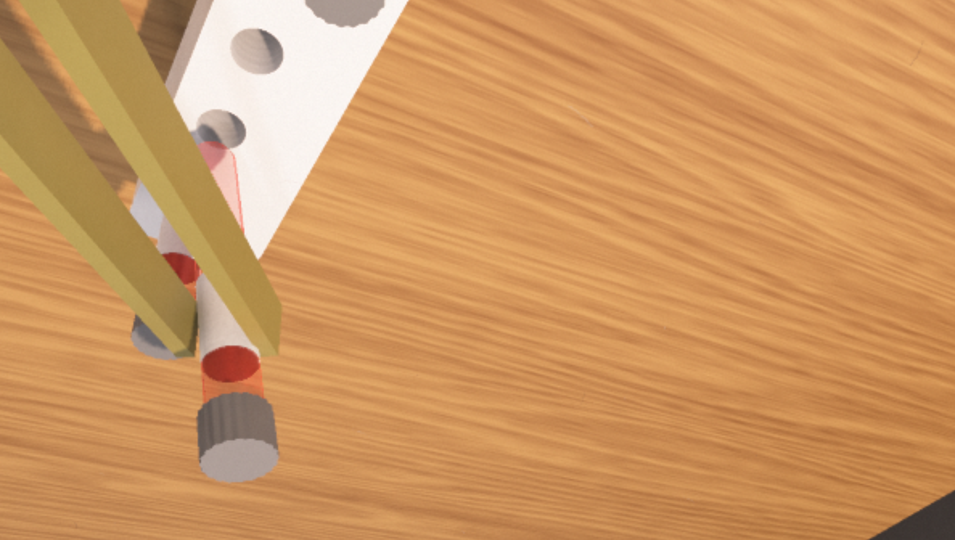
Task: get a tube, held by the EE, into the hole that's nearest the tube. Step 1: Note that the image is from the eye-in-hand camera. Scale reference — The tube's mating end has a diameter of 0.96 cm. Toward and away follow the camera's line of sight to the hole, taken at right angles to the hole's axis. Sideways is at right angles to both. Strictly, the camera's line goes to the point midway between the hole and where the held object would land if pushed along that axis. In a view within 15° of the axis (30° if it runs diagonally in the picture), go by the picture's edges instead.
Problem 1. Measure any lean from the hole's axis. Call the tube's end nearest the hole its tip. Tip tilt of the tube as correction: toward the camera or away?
As correction, the tip should be tilted 4° toward the camera.
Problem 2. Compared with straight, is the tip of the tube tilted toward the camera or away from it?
The tip is tilted 4° away from the camera.
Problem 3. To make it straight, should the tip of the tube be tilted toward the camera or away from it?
The tip should be tilted 4° toward the camera.
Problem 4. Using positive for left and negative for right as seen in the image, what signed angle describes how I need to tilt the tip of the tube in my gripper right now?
-9°
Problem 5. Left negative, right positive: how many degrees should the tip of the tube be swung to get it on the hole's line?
9°
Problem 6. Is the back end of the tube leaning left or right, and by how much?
Right, 9°
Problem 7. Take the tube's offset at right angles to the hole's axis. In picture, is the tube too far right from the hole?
No
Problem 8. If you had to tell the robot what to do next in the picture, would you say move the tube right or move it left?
I'd say move it right.
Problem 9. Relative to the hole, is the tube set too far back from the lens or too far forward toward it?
Too far back from the lens, 3 mm.
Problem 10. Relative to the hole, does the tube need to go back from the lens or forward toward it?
Forward toward the lens, 3 mm.
